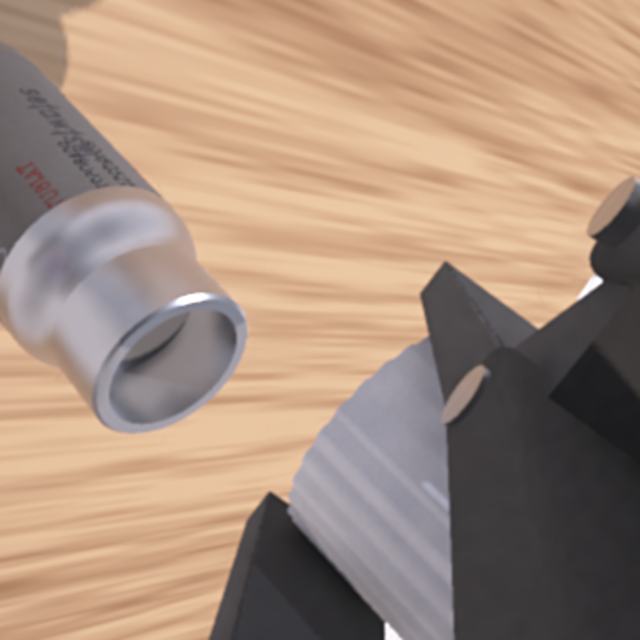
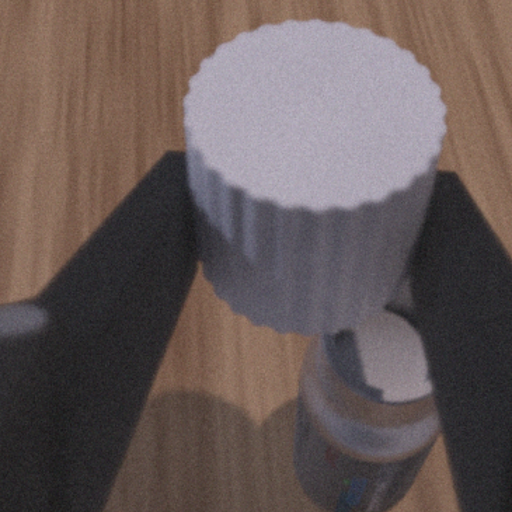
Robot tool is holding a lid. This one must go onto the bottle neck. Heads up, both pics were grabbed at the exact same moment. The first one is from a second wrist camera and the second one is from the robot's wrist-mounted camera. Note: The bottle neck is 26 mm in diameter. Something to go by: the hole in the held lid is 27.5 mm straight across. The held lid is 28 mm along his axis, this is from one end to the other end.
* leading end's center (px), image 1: [387, 429]
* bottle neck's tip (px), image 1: [175, 368]
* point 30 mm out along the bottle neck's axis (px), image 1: [296, 511]
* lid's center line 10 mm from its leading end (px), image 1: [443, 483]
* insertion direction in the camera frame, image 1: [-0.63, -0.59, 0.51]
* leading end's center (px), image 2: [306, 237]
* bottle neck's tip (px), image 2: [392, 332]
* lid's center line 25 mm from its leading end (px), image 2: [315, 123]
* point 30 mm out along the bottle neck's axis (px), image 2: [416, 252]
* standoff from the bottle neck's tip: 0.0334 m
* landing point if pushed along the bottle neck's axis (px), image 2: [298, 330]
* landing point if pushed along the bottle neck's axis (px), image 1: [239, 275]

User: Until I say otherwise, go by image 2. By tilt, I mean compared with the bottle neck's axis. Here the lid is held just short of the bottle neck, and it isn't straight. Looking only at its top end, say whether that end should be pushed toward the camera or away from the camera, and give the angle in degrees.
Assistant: Toward the camera, 5°

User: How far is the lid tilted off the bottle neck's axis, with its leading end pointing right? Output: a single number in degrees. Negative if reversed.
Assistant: 1

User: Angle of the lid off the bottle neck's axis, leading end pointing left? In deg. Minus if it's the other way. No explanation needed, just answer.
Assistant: -1

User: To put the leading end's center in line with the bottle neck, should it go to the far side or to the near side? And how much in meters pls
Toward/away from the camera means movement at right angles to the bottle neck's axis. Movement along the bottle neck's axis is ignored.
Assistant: far side, 0.0032 m

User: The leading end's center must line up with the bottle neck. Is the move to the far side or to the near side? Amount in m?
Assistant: far side, 0.0032 m

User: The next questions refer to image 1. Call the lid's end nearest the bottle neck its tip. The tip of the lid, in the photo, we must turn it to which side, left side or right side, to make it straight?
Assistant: right
